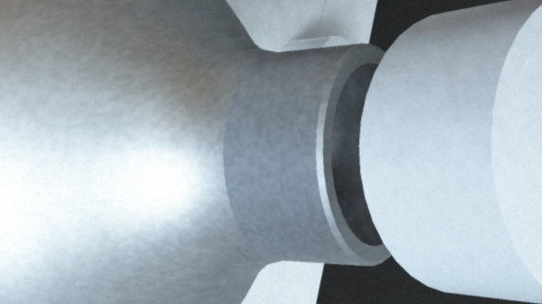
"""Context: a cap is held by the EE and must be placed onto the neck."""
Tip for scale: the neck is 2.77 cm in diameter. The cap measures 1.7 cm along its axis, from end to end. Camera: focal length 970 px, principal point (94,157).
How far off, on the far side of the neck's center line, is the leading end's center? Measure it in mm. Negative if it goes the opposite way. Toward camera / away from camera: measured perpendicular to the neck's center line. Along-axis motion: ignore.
-1
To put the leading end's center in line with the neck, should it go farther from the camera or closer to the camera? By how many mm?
1 mm farther
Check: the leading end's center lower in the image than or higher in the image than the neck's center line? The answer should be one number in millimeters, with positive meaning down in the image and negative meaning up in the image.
0
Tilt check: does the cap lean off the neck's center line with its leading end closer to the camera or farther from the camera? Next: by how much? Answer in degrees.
18 degrees farther
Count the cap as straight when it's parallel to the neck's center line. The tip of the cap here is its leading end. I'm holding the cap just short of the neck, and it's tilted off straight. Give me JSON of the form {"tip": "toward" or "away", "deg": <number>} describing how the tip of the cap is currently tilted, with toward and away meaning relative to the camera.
{"tip": "away", "deg": 18}
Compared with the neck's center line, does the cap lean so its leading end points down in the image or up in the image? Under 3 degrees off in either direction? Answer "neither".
neither
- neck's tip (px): (375,154)
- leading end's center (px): (460,152)
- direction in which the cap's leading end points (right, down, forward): [-0.50, 0.02, 0.87]
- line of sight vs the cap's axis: 50 degrees
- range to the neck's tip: 12.5 cm
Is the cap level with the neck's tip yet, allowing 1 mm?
no
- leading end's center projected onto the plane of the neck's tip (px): (372,154)
